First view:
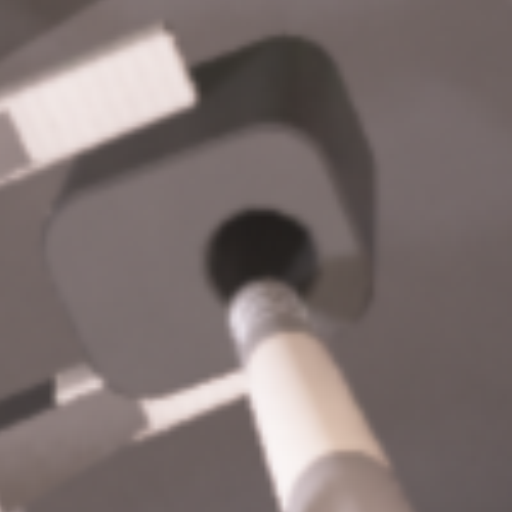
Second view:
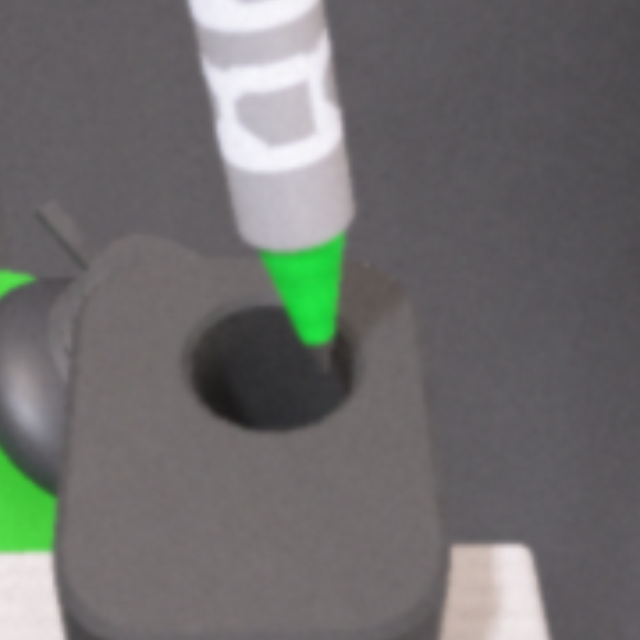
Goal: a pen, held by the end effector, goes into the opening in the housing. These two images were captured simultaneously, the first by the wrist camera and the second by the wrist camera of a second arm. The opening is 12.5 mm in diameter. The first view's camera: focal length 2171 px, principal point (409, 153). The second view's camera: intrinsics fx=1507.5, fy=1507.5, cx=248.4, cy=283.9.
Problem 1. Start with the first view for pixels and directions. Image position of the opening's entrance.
(262, 262)

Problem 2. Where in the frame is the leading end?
(260, 299)

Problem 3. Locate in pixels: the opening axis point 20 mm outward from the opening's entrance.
(251, 326)

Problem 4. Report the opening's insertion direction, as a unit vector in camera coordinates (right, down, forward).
[-0.01, -0.28, 0.96]

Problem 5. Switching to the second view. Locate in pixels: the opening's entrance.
(272, 360)

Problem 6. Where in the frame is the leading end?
(323, 369)

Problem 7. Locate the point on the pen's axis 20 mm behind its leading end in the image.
(281, 136)

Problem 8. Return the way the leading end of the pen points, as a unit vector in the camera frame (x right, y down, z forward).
[0.17, 0.80, 0.58]

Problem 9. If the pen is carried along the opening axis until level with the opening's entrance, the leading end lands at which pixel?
(323, 377)

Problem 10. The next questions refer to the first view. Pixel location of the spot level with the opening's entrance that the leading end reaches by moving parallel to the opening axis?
(260, 296)

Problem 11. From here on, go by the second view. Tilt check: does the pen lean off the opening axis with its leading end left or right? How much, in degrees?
Right, 9 degrees

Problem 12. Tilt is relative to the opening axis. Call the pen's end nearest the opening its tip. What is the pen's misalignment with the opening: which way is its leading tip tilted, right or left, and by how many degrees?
Right, 9 degrees

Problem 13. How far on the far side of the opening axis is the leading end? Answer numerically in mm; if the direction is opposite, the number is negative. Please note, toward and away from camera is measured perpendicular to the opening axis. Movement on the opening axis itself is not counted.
-1.5

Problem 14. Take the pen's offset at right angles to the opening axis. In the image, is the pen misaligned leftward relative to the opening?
No

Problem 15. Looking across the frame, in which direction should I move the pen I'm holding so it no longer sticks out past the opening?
To the left.

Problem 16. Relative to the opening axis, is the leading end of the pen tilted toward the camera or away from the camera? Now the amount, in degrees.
Toward, 10 degrees

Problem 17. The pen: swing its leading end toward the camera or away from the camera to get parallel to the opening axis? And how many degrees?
Away, 10 degrees

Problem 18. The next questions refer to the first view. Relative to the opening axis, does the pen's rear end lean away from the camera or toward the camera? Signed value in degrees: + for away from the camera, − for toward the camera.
-13
